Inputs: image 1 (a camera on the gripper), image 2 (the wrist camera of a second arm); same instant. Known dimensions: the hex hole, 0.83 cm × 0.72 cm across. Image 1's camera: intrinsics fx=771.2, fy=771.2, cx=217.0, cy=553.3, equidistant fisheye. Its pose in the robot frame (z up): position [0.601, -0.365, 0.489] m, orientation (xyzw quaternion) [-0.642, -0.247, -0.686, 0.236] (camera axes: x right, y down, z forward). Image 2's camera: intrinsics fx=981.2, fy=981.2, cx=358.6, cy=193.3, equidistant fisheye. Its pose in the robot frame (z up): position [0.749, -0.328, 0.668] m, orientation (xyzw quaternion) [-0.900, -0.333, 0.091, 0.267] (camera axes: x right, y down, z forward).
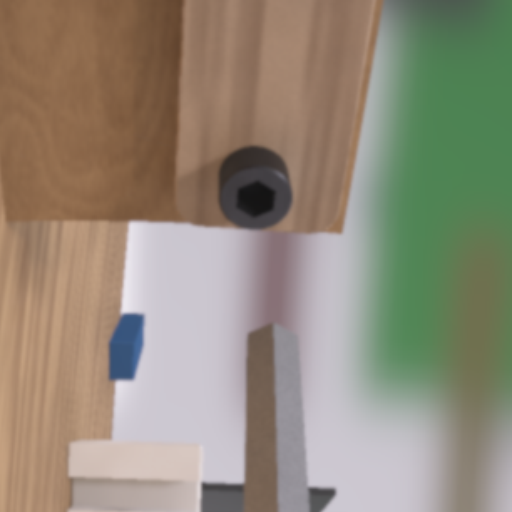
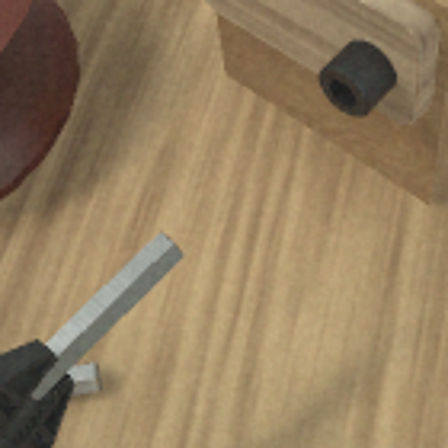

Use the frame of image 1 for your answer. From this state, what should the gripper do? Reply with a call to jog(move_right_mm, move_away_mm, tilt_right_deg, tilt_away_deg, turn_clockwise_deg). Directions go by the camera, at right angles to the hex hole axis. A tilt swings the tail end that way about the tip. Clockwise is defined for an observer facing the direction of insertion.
jog(-0.3, 3.0, 2, 3, 3)
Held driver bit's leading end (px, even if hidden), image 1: [271, 344]
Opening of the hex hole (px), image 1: [255, 199]
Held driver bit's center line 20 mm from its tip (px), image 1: [274, 441]
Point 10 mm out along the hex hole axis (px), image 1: [258, 223]
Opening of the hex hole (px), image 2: [342, 93]
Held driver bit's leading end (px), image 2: [172, 244]
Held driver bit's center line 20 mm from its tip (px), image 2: [100, 314]
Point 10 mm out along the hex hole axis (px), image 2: [313, 122]
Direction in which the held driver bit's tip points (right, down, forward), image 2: [0.65, -0.66, 0.38]
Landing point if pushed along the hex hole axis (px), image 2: [331, 87]
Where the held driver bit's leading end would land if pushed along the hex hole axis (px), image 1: [256, 185]
